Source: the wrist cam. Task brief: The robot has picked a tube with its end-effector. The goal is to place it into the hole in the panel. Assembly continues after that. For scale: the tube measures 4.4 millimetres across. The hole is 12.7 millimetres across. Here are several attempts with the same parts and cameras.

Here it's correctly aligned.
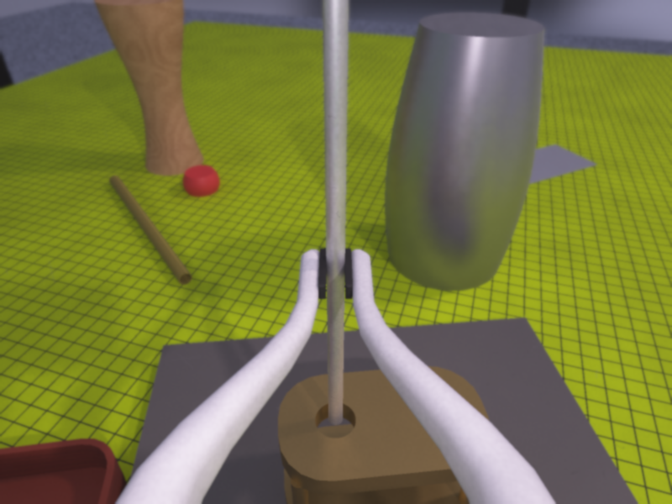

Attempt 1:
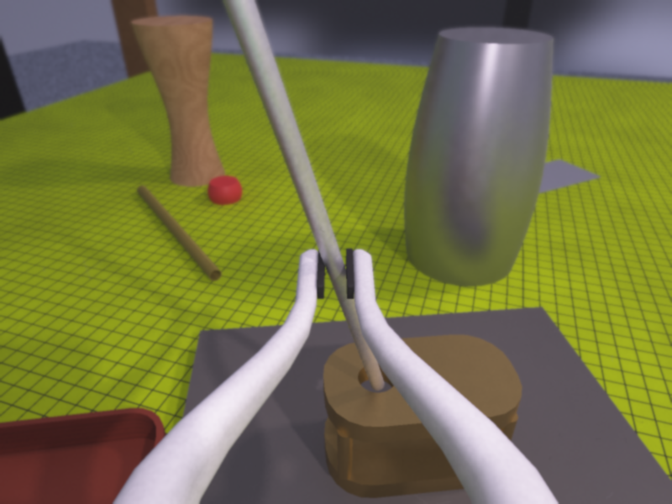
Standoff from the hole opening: 0.9 mm

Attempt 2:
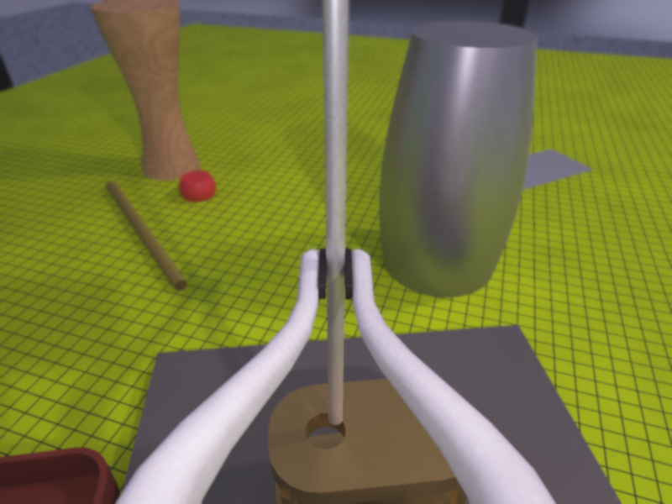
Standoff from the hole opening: 4.4 mm

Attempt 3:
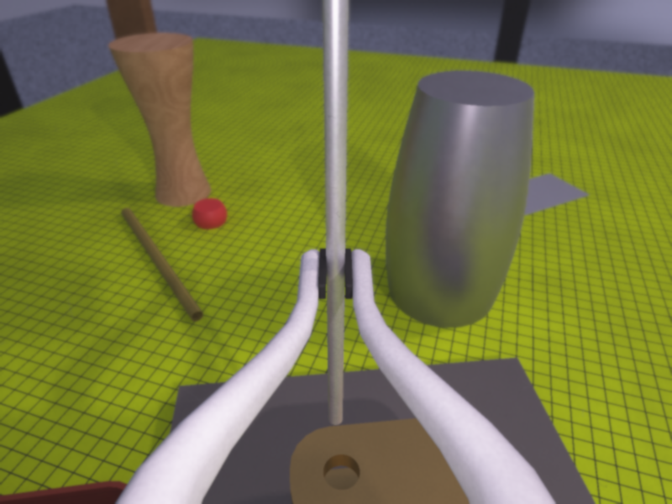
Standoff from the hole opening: 29.2 mm

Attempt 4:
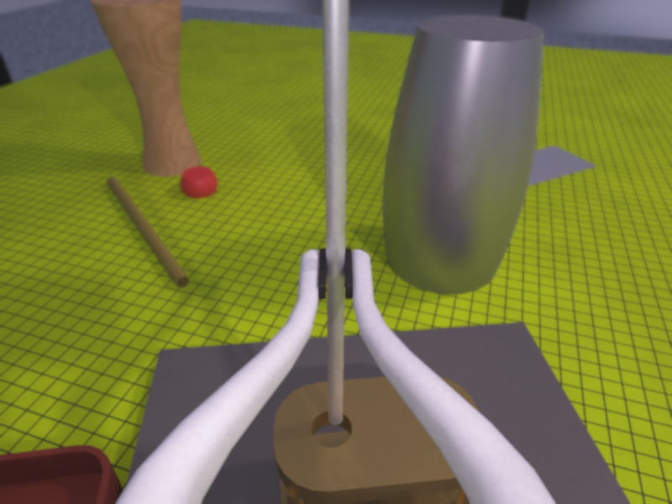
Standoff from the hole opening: 2.2 mm
